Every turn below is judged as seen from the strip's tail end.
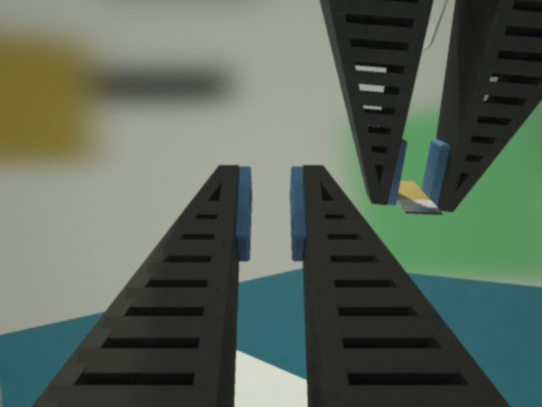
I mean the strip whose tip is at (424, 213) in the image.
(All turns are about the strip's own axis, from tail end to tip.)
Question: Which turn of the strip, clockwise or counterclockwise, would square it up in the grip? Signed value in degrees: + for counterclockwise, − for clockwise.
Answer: +4

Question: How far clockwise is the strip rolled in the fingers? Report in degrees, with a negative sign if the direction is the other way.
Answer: +4
